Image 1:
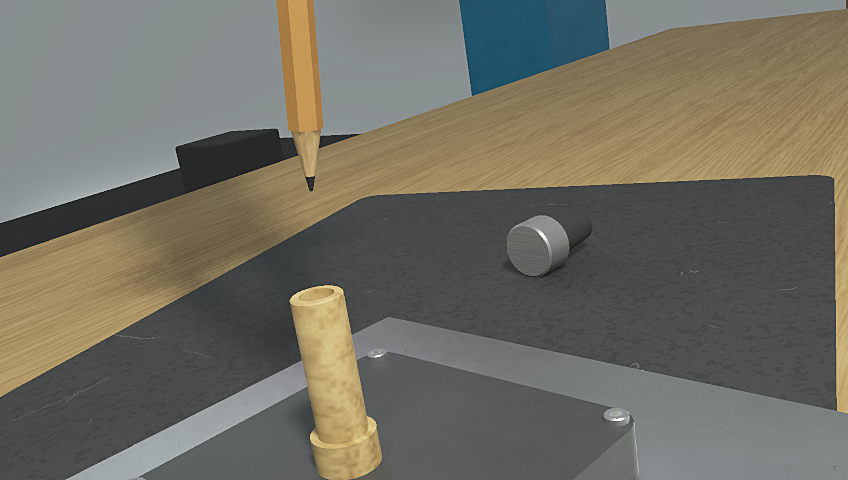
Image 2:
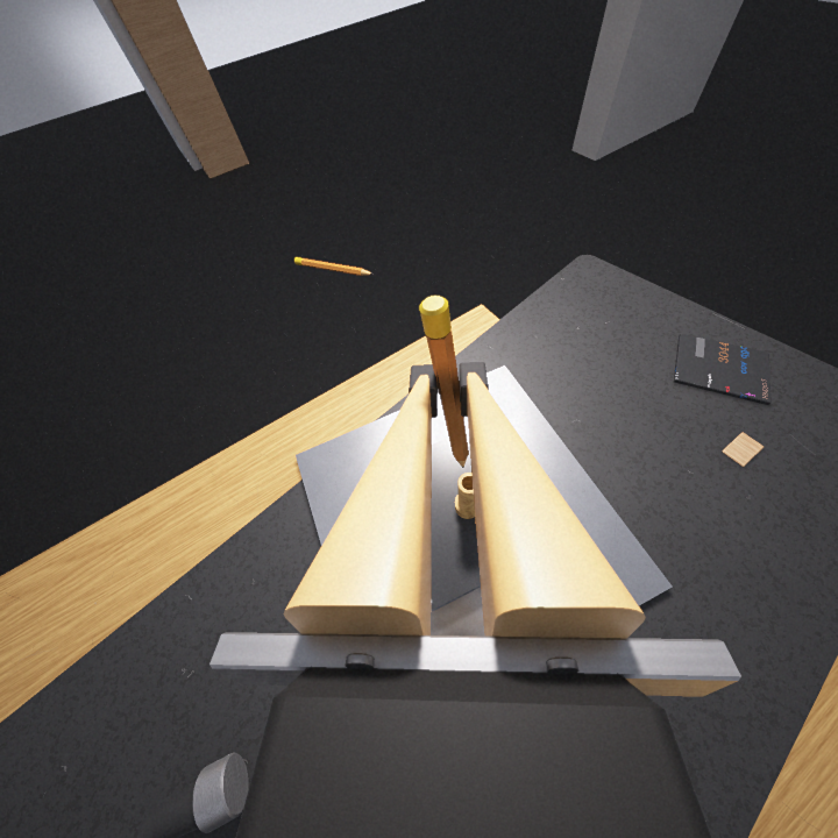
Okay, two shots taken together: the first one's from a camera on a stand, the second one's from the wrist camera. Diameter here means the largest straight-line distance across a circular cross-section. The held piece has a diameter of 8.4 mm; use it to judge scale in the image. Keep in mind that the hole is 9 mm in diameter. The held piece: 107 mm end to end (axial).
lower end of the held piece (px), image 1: [311, 190]
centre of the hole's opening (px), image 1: [316, 294]
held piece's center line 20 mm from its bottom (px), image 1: [304, 107]
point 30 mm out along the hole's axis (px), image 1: [292, 176]
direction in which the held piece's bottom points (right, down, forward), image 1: [0.04, 0.95, 0.29]
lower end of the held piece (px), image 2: [463, 467]
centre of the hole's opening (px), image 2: [469, 482]
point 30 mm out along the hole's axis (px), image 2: [470, 462]
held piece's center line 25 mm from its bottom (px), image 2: [458, 444]
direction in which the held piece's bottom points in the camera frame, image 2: [0.18, 0.55, 0.82]
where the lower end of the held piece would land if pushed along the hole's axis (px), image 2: [462, 484]
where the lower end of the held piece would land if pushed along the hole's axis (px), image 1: [330, 289]
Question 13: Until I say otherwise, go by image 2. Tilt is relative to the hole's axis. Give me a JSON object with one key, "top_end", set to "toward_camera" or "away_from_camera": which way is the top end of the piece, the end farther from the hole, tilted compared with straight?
{"top_end": "away_from_camera"}
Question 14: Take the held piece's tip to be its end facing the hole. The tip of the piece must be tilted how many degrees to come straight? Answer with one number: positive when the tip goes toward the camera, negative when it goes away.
-2.7°
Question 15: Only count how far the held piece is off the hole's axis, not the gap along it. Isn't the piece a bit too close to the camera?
Yes
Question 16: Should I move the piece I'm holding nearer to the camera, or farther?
I should move it farther.
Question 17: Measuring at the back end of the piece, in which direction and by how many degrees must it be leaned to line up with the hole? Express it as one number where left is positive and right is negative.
-5.5°
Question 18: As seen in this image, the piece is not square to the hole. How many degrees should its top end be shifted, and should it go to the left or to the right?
5.5 degrees, to the right
